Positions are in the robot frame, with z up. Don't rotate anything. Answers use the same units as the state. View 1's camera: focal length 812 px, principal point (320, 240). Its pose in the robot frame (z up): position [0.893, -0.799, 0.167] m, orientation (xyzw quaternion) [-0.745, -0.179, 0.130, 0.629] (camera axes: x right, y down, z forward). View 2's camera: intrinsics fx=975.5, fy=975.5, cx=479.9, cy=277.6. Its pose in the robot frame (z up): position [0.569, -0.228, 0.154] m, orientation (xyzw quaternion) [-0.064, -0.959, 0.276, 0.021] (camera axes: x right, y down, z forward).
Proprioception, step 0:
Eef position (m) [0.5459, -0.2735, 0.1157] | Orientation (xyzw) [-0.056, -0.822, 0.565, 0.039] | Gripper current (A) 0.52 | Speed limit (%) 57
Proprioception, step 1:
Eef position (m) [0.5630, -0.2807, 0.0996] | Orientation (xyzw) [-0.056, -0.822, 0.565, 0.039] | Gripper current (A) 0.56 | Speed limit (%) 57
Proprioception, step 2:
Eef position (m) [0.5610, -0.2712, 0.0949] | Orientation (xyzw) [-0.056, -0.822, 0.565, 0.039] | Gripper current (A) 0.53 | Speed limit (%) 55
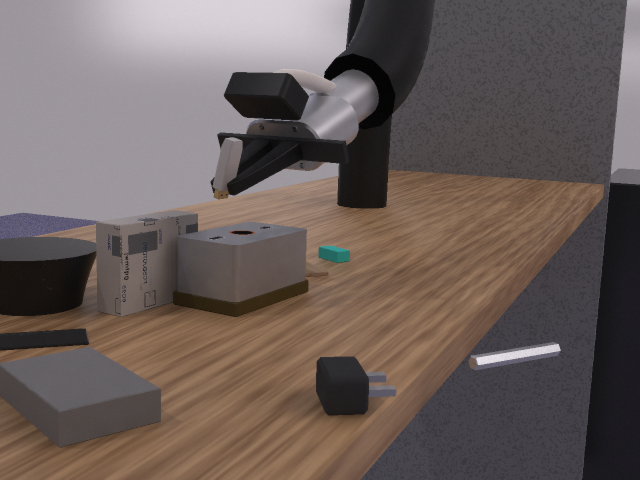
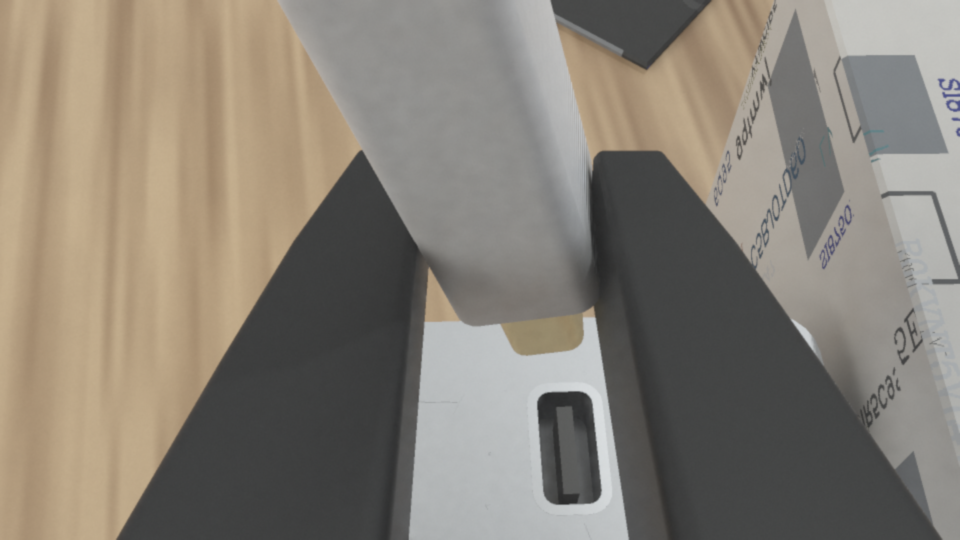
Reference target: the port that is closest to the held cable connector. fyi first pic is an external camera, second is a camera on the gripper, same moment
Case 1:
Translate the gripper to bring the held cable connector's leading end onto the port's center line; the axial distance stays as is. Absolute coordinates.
[0.5567, -0.2702, 0.0949]

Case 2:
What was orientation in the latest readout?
[-0.056, -0.822, 0.565, 0.039]

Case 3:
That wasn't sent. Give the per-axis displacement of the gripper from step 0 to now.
[0.0151, 0.0023, -0.0208]

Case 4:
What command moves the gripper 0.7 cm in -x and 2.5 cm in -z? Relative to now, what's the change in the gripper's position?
[-0.0070, 0.0000, -0.0250]
